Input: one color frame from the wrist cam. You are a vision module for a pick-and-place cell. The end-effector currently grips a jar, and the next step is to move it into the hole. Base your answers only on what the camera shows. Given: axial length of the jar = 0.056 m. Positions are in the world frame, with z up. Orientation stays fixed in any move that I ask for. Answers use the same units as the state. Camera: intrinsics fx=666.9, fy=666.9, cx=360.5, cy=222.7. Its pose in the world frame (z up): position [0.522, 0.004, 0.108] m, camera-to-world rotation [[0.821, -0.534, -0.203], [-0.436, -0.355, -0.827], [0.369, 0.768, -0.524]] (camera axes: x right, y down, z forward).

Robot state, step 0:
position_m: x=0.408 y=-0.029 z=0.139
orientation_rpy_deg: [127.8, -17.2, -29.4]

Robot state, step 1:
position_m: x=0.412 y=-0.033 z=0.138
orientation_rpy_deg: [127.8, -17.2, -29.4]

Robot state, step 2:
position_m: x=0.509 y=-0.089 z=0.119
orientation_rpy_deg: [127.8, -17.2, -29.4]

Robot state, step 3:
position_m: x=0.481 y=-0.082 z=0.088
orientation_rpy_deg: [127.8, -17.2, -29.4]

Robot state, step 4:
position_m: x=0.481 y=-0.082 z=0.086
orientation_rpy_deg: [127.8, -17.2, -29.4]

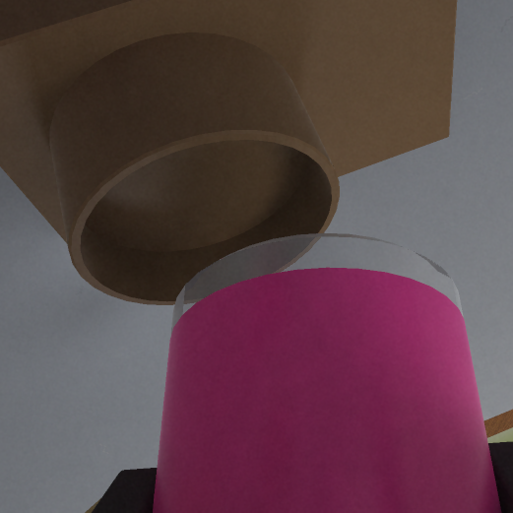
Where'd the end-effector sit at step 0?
x=0.408 y=-0.029 z=0.139

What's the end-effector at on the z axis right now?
0.086
